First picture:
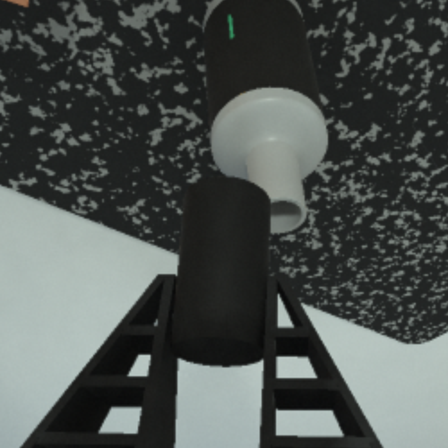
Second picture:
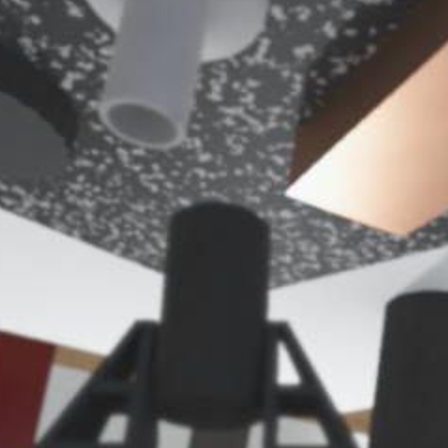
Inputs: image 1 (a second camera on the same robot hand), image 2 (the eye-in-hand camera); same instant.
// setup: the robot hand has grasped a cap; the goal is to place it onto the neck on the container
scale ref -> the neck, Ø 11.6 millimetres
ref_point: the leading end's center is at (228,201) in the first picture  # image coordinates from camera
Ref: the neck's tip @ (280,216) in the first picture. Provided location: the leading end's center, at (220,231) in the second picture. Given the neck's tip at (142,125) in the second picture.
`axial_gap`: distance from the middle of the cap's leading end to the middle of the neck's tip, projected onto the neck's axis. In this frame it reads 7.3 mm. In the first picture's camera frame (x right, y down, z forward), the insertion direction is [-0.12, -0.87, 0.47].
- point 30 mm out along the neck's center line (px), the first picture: (297,340)
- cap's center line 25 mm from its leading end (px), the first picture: (220,329)
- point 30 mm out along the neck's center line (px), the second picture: (97,338)
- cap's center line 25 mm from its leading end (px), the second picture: (210,385)
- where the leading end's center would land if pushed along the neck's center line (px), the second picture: (228,187)
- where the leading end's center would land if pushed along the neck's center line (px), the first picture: (225,171)
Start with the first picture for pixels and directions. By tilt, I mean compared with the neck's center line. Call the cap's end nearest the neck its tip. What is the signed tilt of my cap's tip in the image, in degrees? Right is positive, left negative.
8°
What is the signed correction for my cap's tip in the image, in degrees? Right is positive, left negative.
-8°
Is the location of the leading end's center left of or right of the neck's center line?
left
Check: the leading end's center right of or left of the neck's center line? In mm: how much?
left, 9.8 mm
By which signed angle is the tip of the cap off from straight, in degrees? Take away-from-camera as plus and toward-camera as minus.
-9°
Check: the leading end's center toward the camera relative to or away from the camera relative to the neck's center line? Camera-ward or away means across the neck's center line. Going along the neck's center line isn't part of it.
toward
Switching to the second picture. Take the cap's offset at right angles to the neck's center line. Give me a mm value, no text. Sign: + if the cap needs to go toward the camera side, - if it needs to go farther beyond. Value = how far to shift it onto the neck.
11.1
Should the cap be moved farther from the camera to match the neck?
No
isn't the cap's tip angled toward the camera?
no
